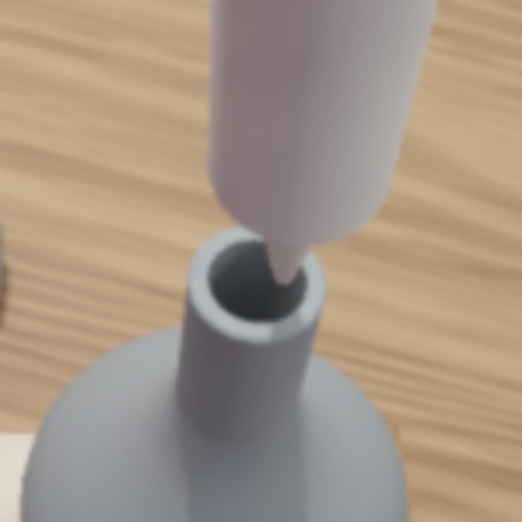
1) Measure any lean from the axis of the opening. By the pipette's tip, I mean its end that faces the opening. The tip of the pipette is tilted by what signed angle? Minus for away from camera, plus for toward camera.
-9.1°
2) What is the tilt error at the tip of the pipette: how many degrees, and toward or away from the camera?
9.1° away from the camera
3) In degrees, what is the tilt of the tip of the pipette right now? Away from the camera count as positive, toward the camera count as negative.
+9.1°
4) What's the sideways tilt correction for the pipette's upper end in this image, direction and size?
Right, 1.7°
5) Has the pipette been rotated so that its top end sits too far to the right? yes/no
no
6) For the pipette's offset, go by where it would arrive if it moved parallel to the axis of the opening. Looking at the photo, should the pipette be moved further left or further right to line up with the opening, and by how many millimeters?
Further left, 2.9 mm
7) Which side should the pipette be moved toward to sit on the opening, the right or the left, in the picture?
left
